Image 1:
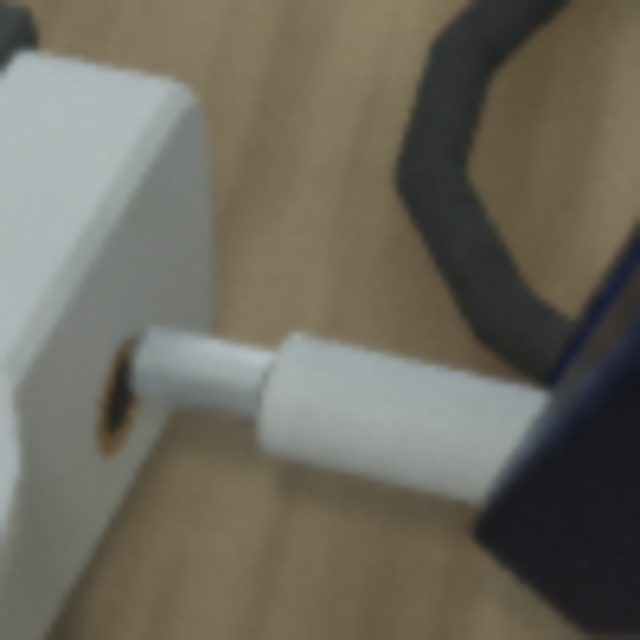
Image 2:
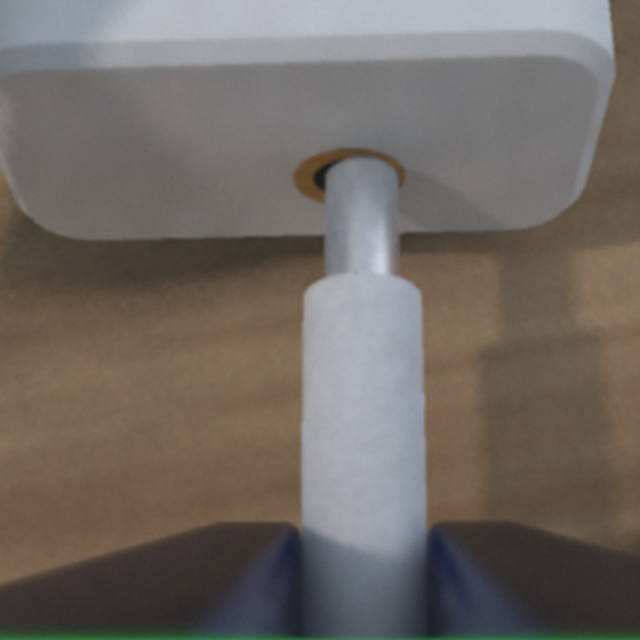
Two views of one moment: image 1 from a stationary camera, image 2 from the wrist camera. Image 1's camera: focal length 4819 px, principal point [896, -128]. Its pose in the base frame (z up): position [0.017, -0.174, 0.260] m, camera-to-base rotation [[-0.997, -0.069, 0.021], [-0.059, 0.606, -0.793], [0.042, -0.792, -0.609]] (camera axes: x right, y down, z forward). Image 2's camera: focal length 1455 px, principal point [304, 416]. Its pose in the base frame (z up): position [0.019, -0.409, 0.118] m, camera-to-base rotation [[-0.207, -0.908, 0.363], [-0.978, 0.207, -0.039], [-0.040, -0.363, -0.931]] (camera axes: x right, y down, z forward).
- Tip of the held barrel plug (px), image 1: [137, 359]
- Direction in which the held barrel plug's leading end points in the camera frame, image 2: [0.01, -0.93, 0.36]
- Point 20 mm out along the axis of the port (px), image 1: [385, 455]
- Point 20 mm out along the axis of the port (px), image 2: [354, 415]
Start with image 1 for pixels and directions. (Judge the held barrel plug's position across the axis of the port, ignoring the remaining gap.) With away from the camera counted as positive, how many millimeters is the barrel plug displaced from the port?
-1.5 mm
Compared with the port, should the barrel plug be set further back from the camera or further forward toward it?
Further back
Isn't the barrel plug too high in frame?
Yes
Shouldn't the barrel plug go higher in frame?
No
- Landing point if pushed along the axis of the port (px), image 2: [361, 156]
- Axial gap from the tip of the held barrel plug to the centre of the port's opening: 1.0 mm
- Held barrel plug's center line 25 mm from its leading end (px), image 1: [468, 437]
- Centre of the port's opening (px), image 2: [349, 177]
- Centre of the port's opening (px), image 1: [120, 396]
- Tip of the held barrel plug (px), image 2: [361, 168]
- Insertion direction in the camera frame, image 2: [-0.01, -0.93, 0.36]
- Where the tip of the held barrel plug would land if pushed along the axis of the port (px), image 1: [123, 356]
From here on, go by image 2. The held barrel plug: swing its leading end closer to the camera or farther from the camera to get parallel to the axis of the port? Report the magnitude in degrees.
0.0 degrees
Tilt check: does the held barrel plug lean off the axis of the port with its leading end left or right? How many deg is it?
Right, 0.9 degrees
